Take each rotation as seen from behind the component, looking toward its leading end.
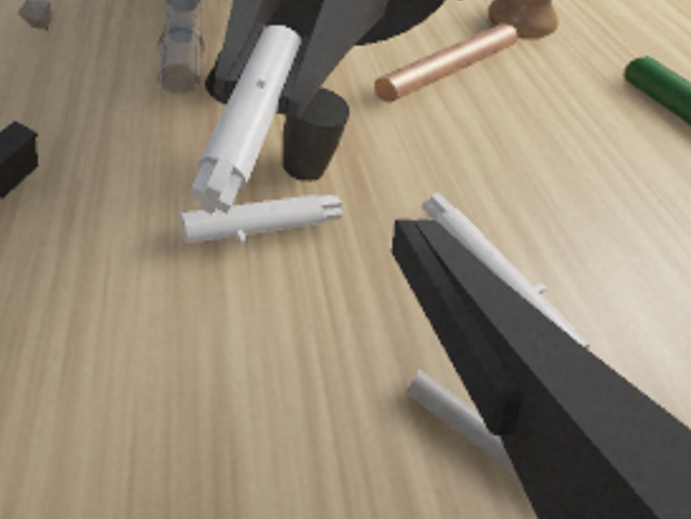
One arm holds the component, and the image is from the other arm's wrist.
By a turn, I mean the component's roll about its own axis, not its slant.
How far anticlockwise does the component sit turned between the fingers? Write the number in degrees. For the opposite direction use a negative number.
8.4
